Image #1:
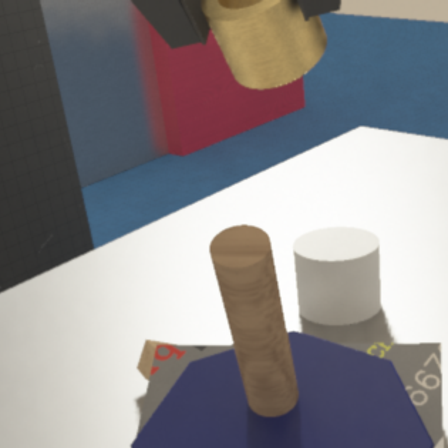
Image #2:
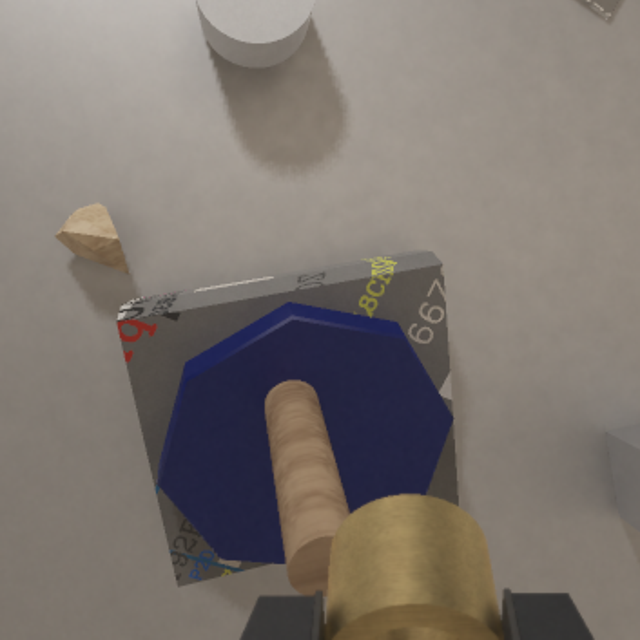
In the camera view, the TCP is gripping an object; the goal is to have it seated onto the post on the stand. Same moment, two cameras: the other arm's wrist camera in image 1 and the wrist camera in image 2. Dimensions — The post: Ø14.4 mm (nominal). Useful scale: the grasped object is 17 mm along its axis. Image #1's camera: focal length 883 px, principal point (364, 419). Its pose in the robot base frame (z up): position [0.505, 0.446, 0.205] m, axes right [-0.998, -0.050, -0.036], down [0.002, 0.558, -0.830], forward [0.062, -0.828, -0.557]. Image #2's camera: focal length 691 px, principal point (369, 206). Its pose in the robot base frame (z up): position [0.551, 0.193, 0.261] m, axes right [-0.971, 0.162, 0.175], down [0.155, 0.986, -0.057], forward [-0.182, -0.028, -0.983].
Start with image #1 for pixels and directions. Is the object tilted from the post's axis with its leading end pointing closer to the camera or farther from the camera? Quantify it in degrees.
0°
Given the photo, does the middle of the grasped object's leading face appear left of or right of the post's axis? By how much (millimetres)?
16 mm right
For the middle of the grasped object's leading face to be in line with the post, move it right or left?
Left
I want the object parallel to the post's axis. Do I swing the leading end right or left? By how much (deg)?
14° left
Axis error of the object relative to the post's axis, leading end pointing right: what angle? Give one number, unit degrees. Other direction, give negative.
14
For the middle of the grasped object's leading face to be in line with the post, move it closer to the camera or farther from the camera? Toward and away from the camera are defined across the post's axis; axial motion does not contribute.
Closer
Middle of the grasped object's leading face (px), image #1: (280, 55)
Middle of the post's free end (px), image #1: (240, 245)
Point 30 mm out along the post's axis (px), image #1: (215, 134)
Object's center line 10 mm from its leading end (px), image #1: (262, 15)
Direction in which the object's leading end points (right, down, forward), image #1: [0.29, 0.52, 0.80]
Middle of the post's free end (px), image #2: (325, 567)
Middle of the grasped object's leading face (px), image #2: (409, 553)
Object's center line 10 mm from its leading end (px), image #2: (412, 618)
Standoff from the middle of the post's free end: 30 mm
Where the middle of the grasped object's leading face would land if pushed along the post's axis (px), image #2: (364, 430)
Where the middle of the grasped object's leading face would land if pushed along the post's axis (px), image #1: (295, 165)
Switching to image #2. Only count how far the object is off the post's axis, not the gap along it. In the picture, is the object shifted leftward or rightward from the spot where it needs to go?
It's shifted rightward.
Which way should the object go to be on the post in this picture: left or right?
left
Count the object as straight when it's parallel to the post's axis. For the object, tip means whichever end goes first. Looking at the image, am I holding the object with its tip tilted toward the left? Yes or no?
No
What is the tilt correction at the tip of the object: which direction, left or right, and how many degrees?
Left, 14°
